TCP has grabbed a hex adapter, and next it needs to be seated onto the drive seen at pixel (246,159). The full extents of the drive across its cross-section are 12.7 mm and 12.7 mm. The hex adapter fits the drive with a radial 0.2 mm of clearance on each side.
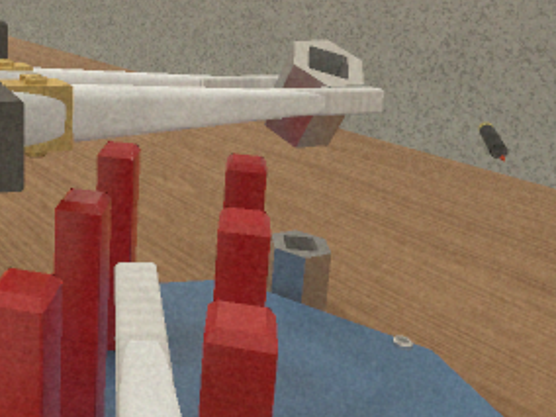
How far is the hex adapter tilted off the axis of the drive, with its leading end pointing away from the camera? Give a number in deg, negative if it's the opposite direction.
27
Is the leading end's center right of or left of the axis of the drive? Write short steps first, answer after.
Leading end at (296, 123), drive at (246, 159)
Gap along the axis ≈ 5.9 mm
Pushed straight on, it lands at (295, 139)
Its miss has a component of 46.2 px right
Scale that way ≈ 3.05 px/mm
Offset = 46.2 / 3.05 = 15.1 mm
=> right
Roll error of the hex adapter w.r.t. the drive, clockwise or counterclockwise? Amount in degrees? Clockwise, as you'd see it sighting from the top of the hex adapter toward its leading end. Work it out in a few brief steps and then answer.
Across its leading end, its midline runs from (265, 114) to (327, 133)
Matched to the drive, that would run from (265, 113) to (327, 133)
So it's rolled about 1° counterclockwise
=> 1° counterclockwise
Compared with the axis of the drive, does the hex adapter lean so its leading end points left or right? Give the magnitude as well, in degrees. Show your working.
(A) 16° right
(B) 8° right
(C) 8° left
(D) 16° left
Leading end at (296, 123)
20 mm back along its center line: (317, 82)
If it were straight, that would be at (301, 68)
The difference has a component of 16.5 px right
At about 3.06 px/mm, that's 16.5 / 3.06 = 5.4 mm
Its top leans asin(5.4 / 20) = 16° that way, so its leading end points left
=> D
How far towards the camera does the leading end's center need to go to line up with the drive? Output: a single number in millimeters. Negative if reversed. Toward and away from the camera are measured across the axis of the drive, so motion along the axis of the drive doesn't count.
29.1
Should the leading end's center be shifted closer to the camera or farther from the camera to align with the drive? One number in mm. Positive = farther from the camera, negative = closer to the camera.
-29.1
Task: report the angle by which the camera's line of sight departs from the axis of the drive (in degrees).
72
